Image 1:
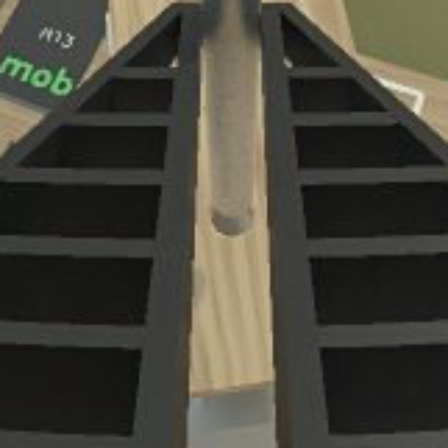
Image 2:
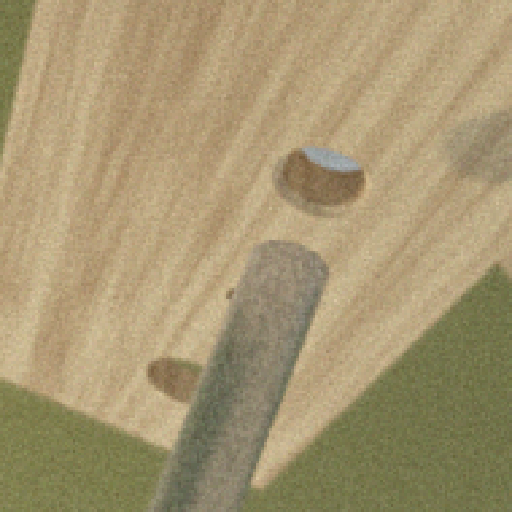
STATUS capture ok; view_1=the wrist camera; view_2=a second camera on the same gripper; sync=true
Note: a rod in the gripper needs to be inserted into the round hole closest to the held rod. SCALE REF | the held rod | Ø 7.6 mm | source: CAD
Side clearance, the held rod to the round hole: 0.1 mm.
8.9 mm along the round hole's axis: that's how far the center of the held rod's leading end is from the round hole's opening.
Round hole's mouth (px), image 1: (232, 215)
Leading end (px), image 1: (232, 196)
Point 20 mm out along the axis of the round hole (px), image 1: (231, 171)
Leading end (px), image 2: (288, 267)
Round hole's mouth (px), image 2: (321, 184)
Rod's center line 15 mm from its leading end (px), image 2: (231, 412)
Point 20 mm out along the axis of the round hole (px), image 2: (247, 374)
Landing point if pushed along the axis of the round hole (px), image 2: (320, 184)
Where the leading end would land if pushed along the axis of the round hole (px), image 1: (232, 215)
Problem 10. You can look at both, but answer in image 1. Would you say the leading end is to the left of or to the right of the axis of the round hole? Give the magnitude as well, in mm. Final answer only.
0.0 mm
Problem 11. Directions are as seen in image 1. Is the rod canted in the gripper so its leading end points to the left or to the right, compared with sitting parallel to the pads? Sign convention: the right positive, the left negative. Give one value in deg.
0.0
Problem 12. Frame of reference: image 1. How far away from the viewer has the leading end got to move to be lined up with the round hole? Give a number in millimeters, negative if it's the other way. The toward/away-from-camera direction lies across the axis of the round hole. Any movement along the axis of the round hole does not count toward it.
0.0
